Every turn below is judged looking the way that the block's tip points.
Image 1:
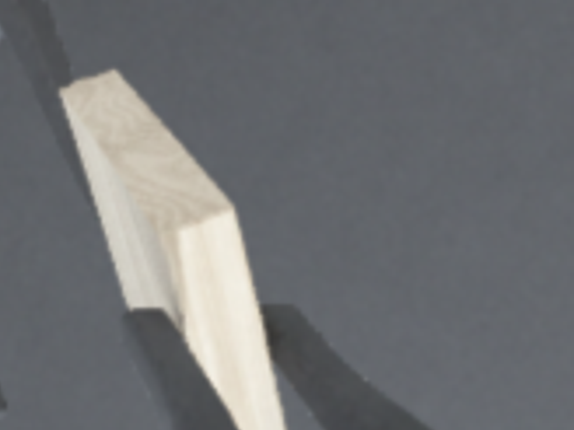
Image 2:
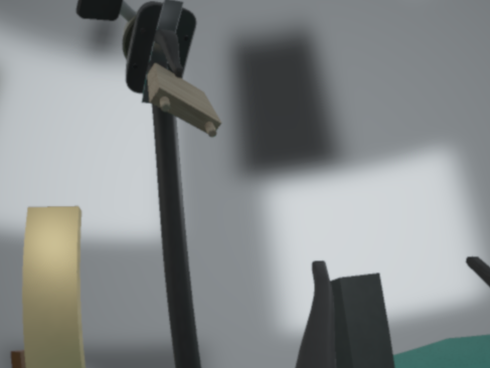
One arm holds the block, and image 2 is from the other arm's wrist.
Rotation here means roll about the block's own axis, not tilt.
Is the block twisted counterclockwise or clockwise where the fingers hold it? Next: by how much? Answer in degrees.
22 degrees counterclockwise
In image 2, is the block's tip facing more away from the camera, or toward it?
Toward
